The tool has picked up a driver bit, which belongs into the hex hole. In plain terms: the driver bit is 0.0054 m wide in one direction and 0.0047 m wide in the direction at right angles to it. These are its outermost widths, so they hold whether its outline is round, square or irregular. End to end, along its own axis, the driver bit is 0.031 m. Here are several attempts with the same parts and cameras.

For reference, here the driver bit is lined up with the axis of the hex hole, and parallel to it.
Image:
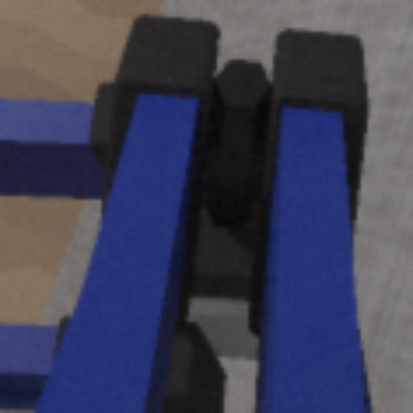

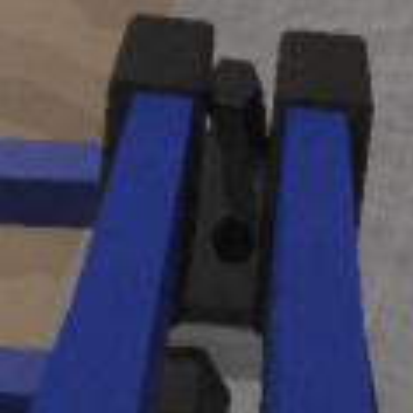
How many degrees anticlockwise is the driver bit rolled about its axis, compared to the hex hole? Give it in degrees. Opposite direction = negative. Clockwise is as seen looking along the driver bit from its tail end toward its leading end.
-4.8
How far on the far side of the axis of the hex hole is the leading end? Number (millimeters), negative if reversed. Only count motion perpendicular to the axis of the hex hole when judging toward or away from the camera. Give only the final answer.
-1
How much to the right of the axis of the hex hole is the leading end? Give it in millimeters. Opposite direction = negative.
1

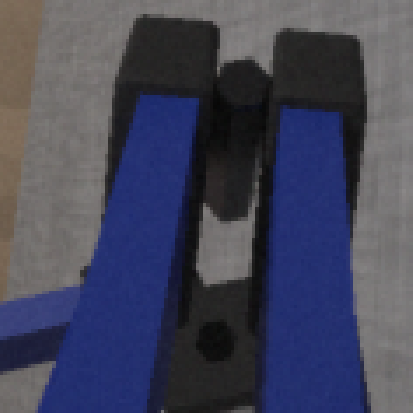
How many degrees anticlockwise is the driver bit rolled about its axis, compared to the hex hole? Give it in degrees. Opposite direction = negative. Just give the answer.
0.0
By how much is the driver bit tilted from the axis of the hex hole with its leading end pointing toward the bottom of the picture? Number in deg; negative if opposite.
0.1
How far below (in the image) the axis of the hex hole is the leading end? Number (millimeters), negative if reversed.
0
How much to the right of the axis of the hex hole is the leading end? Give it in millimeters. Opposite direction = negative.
0

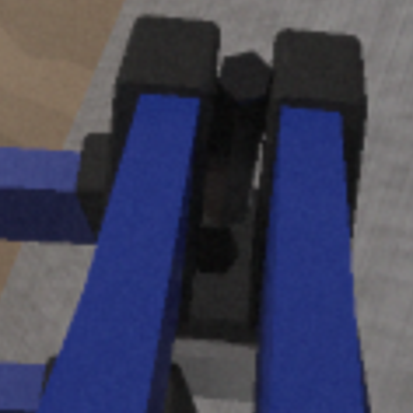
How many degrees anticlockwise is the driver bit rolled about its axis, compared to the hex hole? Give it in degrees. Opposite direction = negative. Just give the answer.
20.9
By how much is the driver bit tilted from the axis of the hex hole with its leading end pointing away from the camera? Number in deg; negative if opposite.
-0.5
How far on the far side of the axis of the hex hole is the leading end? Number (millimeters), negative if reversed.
0
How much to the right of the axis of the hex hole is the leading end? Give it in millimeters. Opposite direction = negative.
0
